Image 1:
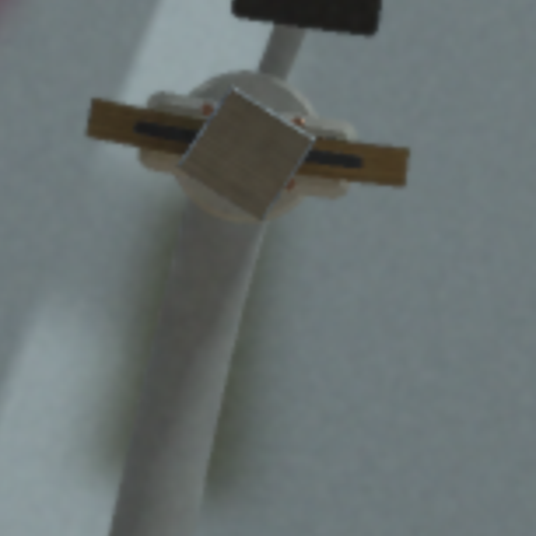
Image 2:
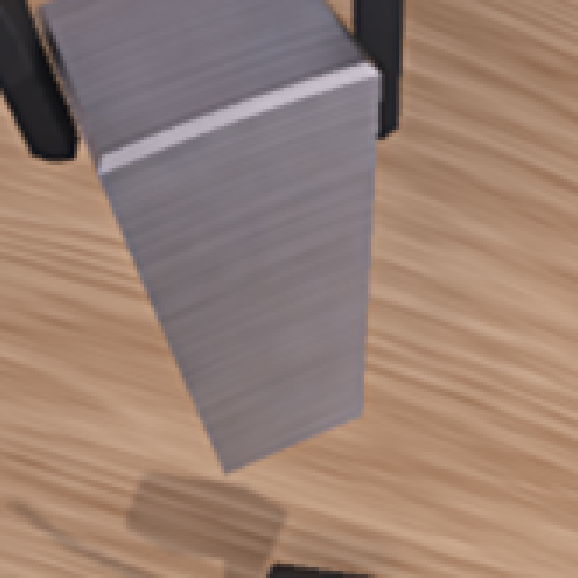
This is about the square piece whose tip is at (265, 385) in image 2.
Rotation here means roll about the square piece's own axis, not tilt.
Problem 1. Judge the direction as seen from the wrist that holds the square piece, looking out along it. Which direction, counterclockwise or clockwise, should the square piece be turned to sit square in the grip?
Clockwise
